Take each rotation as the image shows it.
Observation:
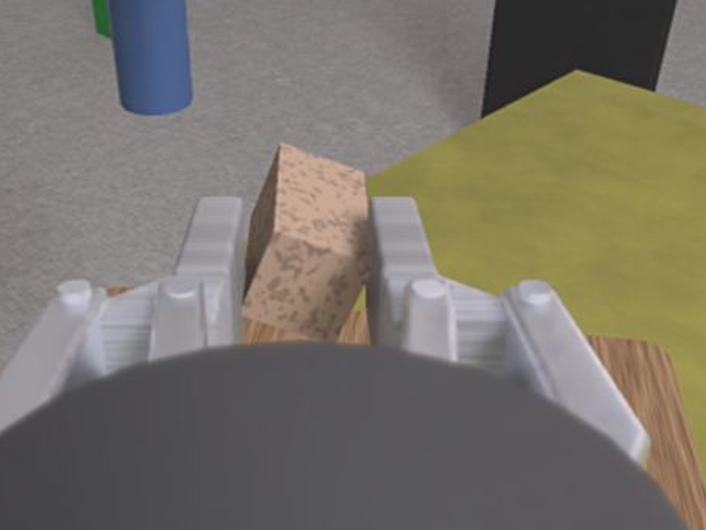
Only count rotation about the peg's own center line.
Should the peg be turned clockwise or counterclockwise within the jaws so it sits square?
Counterclockwise
